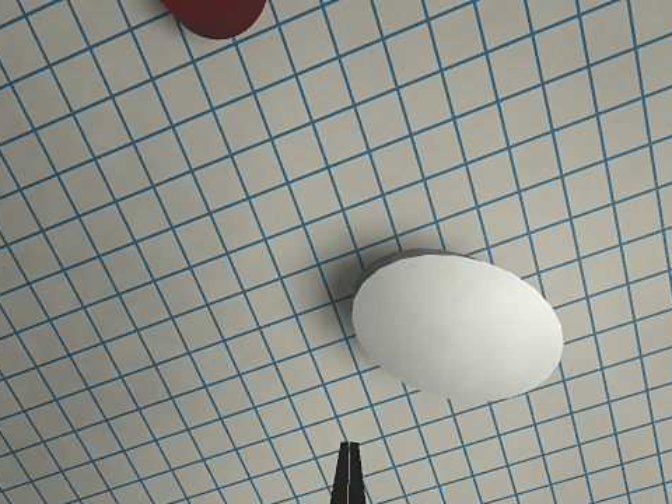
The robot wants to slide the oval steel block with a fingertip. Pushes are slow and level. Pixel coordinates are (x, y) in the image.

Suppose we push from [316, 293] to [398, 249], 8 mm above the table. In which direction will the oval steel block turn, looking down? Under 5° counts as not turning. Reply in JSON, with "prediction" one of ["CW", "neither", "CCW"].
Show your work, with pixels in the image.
In the image, it goes mostly right.
The center of mass is at [448, 321]. Projected to the push's height, it's at [444, 315].
The push's line passes above the center of mass.
Pushing right, above the center of mass, turns it clockwise.
Answer: {"prediction": "CW"}
